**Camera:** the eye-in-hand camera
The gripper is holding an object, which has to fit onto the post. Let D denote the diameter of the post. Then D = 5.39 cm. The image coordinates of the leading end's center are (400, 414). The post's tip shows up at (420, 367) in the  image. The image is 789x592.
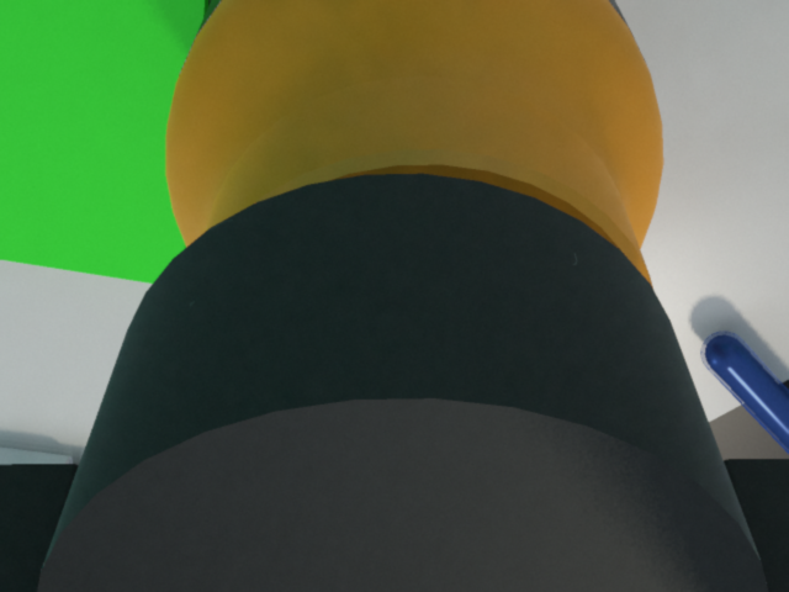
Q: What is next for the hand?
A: Shift the object 2.3 mm to the right. Then slide it straight on.
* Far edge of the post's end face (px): (422, 518)
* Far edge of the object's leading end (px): (405, 585)
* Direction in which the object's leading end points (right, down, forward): [0.00, -0.60, 0.80]
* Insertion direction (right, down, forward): [0.00, -0.60, 0.80]
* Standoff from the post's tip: 7.8 mm
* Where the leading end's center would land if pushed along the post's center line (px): (399, 366)
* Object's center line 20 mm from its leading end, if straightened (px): (401, 572)
